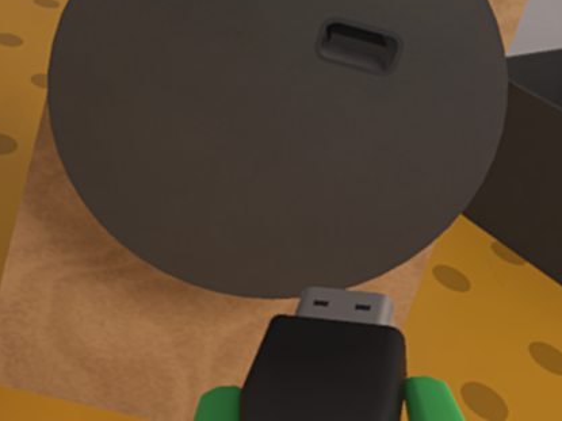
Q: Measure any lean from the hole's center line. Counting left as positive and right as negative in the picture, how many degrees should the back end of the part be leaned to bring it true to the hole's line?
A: -14°
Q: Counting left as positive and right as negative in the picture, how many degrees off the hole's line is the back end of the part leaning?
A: 14°
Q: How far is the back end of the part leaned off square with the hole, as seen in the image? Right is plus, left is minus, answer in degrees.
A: -14°
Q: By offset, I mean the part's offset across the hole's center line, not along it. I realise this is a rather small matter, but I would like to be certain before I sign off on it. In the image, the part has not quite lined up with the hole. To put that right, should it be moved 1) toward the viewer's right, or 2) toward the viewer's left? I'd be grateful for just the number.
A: 1
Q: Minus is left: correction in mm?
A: 13.6 mm
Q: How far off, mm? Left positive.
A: 13.6 mm
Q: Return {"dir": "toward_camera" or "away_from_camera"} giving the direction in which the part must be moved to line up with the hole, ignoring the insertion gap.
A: {"dir": "toward_camera"}
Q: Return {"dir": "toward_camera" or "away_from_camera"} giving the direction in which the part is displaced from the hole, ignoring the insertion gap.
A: {"dir": "away_from_camera"}
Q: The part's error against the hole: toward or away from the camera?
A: Away
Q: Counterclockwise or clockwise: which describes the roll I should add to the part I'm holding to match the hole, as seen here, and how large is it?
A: Clockwise, 21°.
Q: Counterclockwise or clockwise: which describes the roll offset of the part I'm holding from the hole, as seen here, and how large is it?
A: Counterclockwise, 21°.
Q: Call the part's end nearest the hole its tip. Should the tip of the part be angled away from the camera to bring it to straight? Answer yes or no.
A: no
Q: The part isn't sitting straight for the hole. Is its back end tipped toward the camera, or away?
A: Toward
